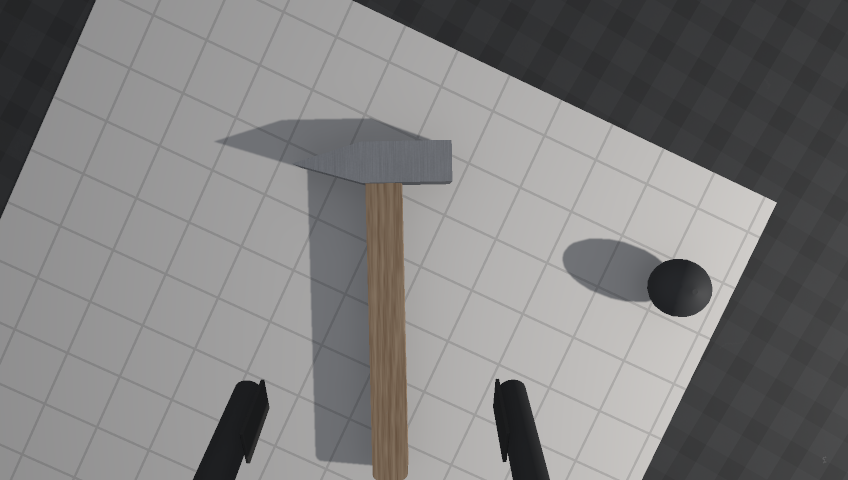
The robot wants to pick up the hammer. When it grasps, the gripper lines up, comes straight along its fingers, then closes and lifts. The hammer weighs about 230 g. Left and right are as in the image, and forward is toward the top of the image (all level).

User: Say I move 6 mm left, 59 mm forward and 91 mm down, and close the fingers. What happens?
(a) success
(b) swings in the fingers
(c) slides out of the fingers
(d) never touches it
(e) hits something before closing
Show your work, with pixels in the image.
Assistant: Open fingertips: (310, 211) and (455, 211)
Their height above the table: 23 mm
Way in: clear.
Between the pads: nothing. They close 6 mm short of it.
Answer: d
